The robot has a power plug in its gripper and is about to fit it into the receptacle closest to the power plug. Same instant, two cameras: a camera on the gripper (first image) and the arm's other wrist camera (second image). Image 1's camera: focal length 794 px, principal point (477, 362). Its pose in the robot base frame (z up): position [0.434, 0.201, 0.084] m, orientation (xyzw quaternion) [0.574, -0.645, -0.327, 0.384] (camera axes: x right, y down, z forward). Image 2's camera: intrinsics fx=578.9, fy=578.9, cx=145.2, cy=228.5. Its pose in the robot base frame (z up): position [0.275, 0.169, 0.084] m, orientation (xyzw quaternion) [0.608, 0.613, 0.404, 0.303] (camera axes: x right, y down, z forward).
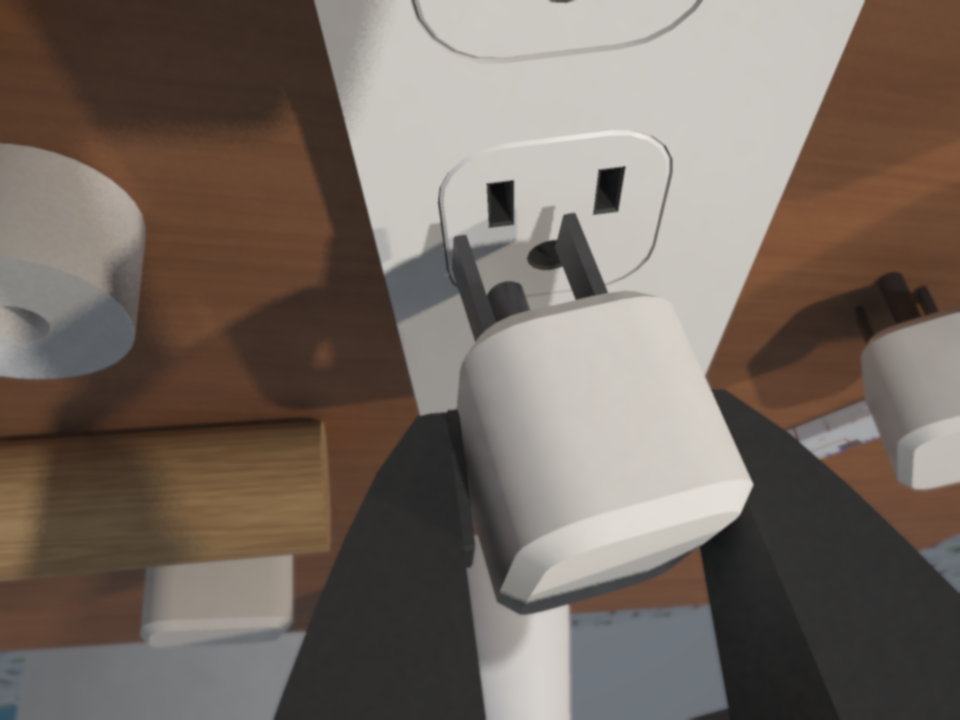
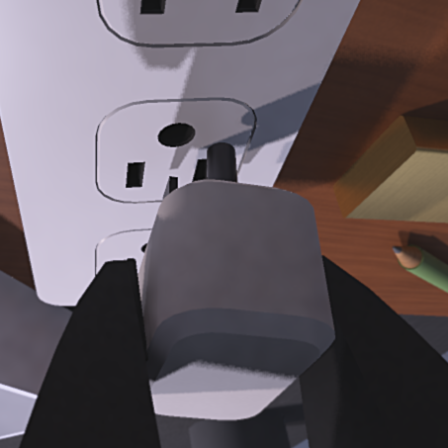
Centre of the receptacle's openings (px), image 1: (553, 226)
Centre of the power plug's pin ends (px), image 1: (507, 263)
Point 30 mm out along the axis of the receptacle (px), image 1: (601, 451)
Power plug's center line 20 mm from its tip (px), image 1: (560, 412)
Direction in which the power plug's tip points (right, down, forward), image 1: [-0.27, -0.87, 0.41]
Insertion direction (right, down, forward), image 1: [-0.12, -0.86, 0.49]
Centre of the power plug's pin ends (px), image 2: (211, 172)
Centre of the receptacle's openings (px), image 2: (172, 156)
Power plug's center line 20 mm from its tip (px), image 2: (216, 271)
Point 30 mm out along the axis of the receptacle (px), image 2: (200, 314)
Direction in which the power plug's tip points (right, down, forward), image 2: [0.03, -0.82, 0.57]
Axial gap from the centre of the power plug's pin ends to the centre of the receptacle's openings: 0.4 cm
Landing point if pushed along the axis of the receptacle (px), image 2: (207, 152)
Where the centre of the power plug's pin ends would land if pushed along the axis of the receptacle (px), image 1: (502, 235)

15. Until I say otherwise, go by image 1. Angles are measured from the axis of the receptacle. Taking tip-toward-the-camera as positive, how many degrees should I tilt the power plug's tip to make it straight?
-6 degrees

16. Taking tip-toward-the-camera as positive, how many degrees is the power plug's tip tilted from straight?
6 degrees

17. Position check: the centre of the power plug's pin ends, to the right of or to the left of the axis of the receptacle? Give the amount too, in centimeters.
0.6 cm left

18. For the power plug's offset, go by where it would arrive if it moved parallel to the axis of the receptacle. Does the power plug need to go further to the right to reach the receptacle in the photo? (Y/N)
Y

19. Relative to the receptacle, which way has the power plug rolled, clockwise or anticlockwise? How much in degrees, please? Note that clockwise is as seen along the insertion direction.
5° clockwise

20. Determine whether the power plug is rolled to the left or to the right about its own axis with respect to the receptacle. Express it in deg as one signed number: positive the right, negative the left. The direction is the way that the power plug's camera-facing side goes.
5

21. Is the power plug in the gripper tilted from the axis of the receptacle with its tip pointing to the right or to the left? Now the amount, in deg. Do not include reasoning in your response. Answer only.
8° left

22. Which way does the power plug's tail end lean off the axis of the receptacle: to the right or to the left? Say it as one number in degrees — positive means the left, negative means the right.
-8
